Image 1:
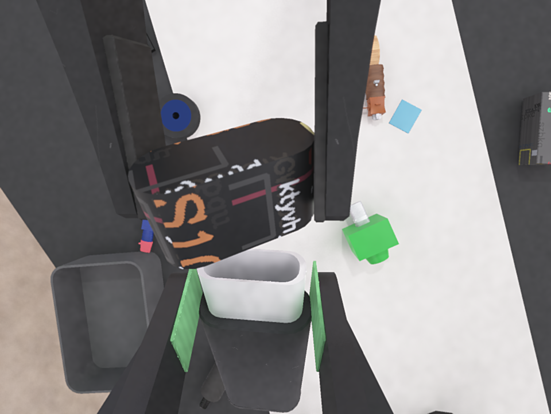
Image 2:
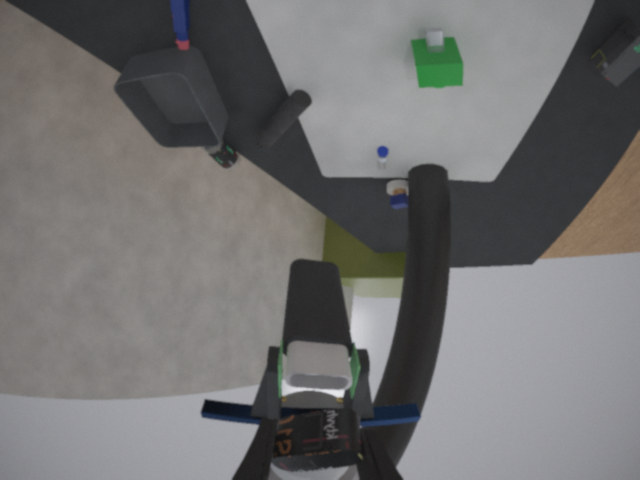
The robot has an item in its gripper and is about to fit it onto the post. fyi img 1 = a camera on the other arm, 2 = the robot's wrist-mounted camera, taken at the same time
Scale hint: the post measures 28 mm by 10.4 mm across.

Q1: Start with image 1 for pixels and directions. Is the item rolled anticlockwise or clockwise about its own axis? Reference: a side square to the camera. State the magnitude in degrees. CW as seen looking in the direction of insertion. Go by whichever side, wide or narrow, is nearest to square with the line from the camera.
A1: 11 degrees anticlockwise
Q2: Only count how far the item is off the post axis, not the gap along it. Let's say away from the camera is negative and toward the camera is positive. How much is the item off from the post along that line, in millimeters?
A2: +3.1 mm
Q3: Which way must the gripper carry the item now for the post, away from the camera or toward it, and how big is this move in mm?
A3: Away from the camera, 3.1 mm.
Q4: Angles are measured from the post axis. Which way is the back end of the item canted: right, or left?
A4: It's canted left.
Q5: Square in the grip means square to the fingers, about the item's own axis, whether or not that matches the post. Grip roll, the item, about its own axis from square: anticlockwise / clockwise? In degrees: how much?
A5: 30 degrees anticlockwise
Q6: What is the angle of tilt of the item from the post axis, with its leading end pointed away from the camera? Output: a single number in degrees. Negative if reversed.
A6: -2
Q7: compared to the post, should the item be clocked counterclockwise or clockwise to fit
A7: clockwise
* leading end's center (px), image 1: (241, 225)
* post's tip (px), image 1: (251, 264)
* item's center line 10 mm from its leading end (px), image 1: (233, 187)
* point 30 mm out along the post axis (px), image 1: (242, 168)
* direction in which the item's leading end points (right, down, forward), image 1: [0.07, 0.75, 0.66]
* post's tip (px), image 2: (319, 382)
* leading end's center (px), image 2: (317, 421)
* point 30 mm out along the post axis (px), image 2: (321, 445)
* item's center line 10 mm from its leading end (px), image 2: (316, 443)
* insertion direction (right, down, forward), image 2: [-0.04, -0.39, 0.92]
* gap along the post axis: 17.9 mm
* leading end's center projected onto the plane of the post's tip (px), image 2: (316, 386)
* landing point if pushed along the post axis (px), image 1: (247, 275)
